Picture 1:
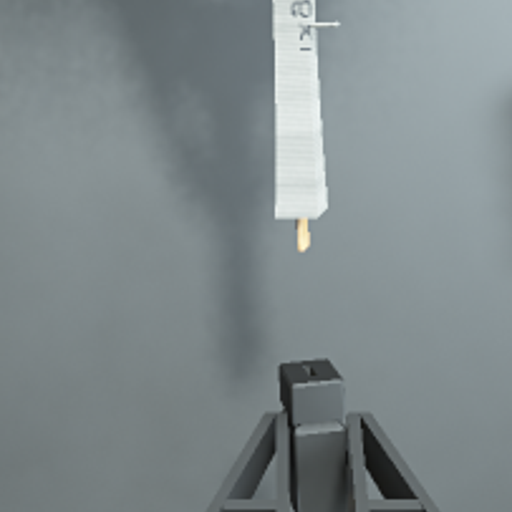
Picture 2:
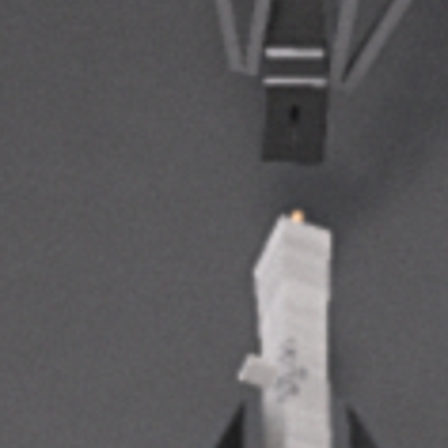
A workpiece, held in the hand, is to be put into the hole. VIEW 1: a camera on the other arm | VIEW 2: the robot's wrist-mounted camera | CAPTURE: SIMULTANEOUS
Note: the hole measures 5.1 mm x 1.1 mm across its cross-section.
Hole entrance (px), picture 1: (310, 371)
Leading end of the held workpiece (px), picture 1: (303, 248)
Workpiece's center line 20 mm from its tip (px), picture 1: (298, 105)
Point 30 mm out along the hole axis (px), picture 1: (299, 166)
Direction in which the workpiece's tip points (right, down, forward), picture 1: [0.05, 0.91, 0.41]
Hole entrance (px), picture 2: (294, 123)
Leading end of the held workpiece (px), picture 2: (291, 227)
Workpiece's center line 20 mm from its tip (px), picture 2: (293, 326)
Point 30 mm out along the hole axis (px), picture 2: (300, 261)
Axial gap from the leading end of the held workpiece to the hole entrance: 18.0 mm
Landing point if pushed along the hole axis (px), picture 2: (288, 148)
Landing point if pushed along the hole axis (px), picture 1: (309, 364)
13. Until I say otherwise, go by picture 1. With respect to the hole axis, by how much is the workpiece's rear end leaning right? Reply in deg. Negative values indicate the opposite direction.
+0.9
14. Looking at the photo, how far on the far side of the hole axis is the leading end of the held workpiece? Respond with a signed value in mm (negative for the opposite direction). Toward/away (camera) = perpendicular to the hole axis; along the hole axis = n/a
+3.7
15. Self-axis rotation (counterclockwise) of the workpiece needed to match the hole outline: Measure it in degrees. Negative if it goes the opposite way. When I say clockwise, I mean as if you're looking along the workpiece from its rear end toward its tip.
+20.5
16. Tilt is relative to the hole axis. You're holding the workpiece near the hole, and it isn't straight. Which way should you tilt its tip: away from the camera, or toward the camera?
toward
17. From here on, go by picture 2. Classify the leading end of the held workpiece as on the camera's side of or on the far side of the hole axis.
Far side
